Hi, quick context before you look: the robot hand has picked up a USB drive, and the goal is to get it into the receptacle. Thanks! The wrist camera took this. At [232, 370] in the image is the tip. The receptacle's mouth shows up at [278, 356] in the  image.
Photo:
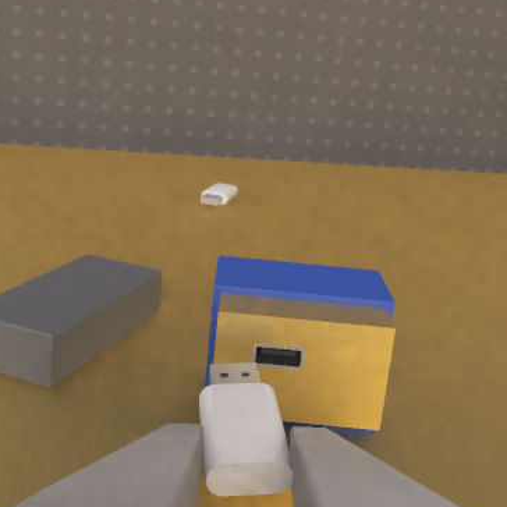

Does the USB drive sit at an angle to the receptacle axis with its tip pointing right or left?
Left
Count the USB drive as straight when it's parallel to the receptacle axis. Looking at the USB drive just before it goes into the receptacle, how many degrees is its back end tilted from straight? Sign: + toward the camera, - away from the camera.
-5°
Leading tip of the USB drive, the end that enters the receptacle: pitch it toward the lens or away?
Away
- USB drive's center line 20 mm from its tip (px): [240, 417]
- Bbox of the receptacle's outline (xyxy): [254, 346, 302, 367]
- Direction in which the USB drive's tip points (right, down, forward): [-0.09, -0.32, 0.94]
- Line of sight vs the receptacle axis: 26°
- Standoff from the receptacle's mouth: 10.0 mm
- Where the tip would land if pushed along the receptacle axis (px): [233, 353]
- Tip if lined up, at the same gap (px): [279, 374]
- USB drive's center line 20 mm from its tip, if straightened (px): [230, 410]
